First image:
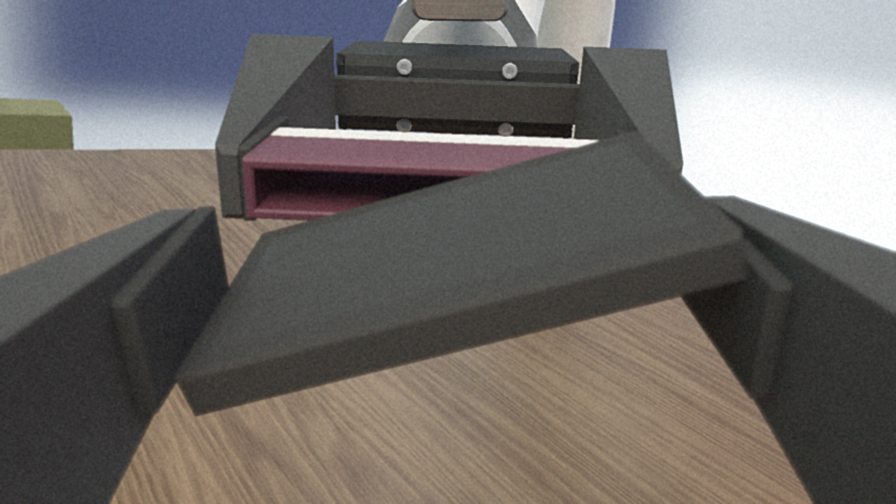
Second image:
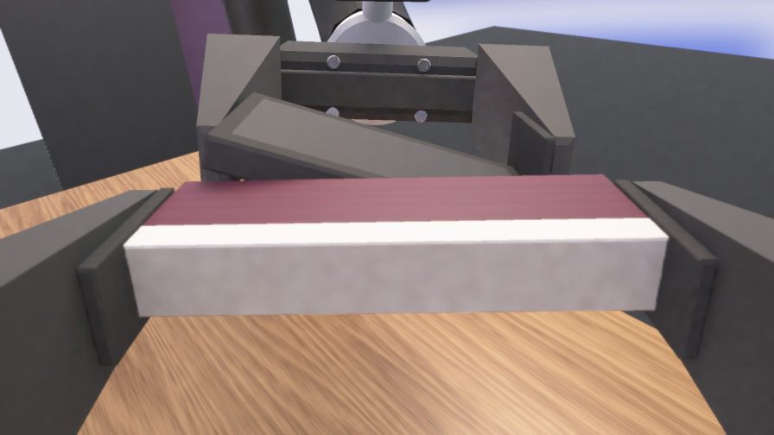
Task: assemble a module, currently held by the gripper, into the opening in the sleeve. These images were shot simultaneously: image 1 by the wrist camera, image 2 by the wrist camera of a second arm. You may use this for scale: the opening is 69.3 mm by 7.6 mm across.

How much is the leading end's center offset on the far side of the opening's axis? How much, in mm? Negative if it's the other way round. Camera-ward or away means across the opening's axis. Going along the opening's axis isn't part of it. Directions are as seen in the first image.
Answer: -0.2
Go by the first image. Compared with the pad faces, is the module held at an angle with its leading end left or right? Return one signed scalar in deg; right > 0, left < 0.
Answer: 0
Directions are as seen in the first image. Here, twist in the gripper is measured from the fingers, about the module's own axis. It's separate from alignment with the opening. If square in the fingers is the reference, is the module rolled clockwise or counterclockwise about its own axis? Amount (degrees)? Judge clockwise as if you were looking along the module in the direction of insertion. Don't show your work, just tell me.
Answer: counterclockwise, 15°
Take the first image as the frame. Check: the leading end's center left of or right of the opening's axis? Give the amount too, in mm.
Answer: right, 0.4 mm
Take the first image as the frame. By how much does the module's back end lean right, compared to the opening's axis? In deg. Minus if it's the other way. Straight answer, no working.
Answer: 2
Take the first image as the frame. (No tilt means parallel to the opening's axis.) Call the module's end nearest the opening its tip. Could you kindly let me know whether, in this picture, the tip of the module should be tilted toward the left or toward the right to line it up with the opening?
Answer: The tip should be tilted toward the right.
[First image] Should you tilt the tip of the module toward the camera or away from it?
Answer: away
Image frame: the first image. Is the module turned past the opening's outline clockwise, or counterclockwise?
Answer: counterclockwise
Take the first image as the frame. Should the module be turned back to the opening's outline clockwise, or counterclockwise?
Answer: clockwise
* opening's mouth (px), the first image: [445, 197]
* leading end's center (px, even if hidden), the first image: [447, 198]
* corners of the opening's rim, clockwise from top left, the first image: [252, 169], [642, 185], [636, 226], [255, 209]
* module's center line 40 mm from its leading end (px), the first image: [450, 307]
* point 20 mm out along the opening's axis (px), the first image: [441, 238]
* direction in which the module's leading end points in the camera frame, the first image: [0.00, -0.41, 0.91]
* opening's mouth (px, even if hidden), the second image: [393, 207]
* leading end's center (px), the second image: [391, 203]
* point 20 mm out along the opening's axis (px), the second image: [392, 171]
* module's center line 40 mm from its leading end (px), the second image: [384, 147]
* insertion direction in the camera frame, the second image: [-0.01, 0.39, -0.92]
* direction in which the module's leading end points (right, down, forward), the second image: [0.03, 0.36, -0.93]
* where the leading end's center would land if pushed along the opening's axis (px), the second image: [391, 206]
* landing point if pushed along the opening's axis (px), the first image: [448, 196]
